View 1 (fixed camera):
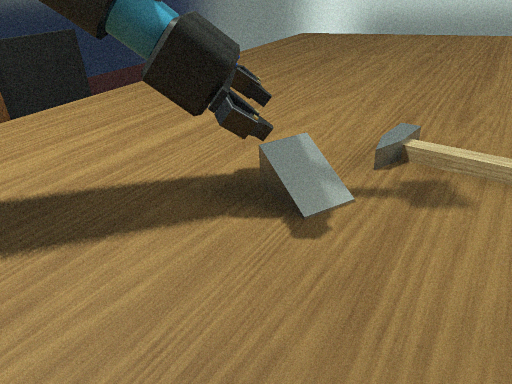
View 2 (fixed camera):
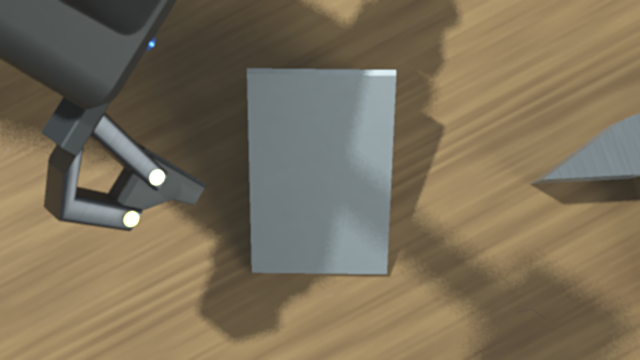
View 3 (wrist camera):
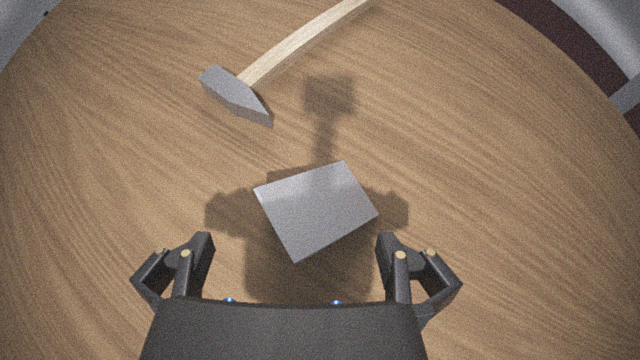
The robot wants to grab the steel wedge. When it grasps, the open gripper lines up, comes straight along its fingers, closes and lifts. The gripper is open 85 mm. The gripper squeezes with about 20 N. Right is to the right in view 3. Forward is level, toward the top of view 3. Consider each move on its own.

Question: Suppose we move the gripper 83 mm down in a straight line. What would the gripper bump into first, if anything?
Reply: The table

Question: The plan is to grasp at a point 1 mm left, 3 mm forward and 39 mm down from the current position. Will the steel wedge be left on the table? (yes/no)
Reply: yes

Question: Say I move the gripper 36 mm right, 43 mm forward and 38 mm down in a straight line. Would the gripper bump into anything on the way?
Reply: Yes

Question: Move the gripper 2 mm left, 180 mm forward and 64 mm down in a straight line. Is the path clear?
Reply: No.
